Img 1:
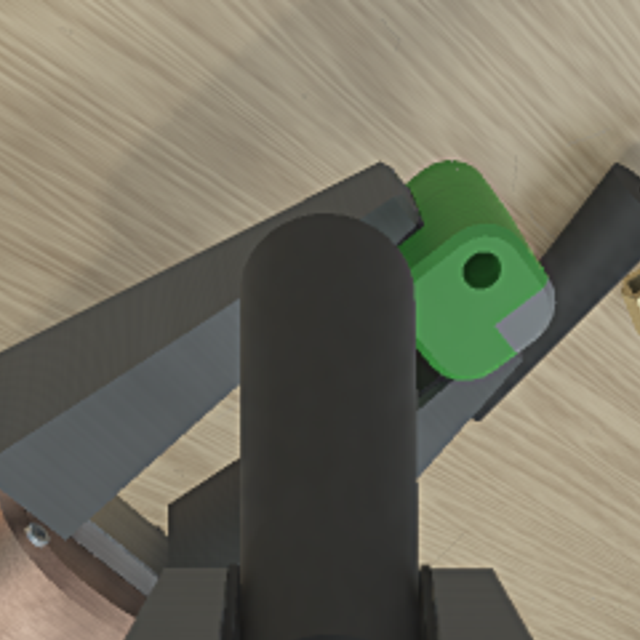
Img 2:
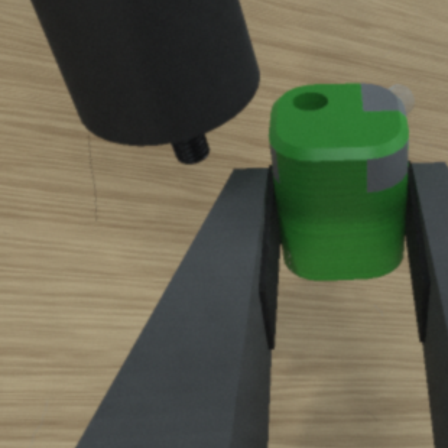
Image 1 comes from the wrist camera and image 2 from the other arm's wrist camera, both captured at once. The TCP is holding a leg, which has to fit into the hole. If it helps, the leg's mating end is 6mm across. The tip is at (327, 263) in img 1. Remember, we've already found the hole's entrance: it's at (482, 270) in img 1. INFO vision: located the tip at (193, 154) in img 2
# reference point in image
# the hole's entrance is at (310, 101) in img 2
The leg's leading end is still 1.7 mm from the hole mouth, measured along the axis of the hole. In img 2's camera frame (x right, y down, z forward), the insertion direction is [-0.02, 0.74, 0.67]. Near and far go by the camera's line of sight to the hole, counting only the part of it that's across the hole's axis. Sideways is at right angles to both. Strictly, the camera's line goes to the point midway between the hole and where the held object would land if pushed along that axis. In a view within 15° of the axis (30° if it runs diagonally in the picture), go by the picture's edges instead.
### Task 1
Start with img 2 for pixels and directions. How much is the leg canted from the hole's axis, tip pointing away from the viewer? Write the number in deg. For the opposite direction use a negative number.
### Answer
5
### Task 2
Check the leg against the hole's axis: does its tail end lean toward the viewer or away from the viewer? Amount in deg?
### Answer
Toward, 5°
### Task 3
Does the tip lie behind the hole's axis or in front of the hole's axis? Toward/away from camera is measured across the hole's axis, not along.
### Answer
In front
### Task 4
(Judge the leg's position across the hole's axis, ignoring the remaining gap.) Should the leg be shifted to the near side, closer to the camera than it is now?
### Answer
No
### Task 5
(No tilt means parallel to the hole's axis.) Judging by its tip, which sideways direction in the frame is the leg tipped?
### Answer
Right
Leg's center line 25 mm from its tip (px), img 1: (328, 331)
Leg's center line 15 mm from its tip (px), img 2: (167, 81)
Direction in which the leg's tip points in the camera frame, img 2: [0.05, 0.67, 0.74]
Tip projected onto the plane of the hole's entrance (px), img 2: (195, 162)
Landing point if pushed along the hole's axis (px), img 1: (326, 259)
